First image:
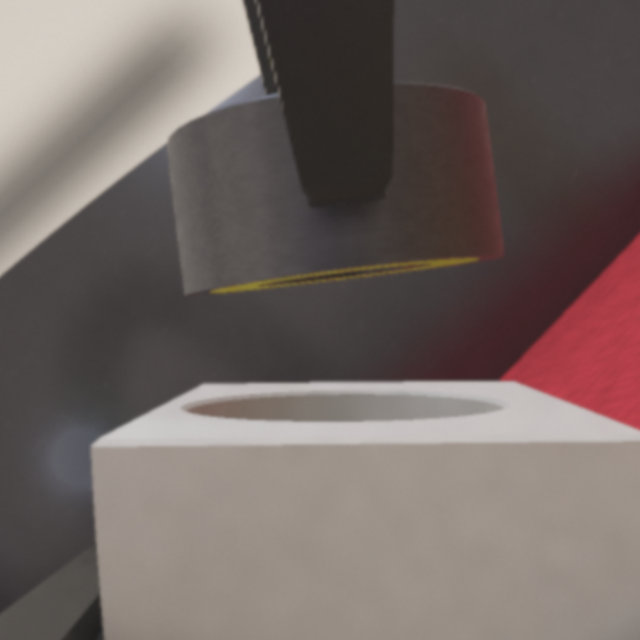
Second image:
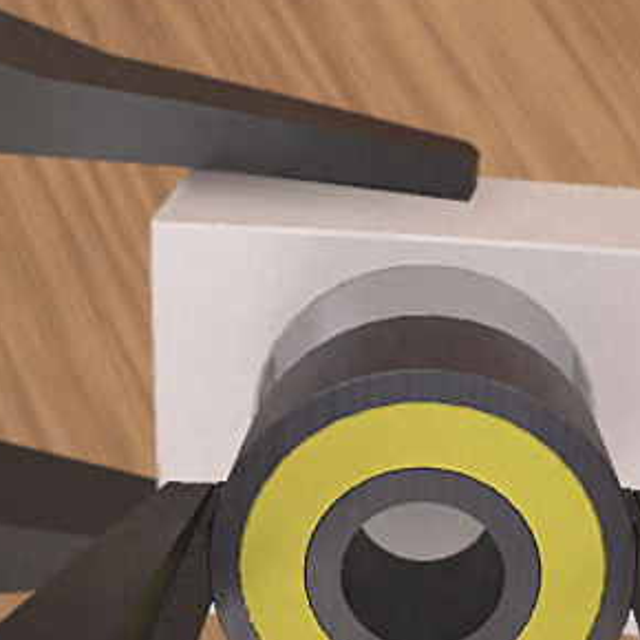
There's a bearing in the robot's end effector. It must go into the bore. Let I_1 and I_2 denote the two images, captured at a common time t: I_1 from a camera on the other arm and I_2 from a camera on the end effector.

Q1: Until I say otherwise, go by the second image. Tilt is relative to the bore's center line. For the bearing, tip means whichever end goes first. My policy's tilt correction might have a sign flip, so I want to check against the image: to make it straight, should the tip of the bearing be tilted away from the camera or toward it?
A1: The tip should be tilted toward the camera.
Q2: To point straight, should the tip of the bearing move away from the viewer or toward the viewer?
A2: toward
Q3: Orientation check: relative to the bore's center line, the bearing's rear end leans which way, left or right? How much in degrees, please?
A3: 0°
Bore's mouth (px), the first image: [344, 403]
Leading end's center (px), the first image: [344, 274]
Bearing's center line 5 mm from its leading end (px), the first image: [340, 239]
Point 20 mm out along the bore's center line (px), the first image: [343, 261]
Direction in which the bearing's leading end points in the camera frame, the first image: [0.12, 0.98, 0.16]
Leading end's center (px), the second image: [423, 496]
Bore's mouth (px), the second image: [424, 429]
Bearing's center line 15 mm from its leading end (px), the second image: [423, 549]
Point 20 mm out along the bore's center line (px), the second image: [423, 503]
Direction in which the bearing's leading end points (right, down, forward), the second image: [0.01, -0.30, 0.95]
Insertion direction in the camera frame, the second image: [0.00, -0.41, 0.91]
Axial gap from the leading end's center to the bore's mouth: 18.1 mm
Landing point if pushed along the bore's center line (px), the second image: [424, 430]
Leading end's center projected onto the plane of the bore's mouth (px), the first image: [345, 403]
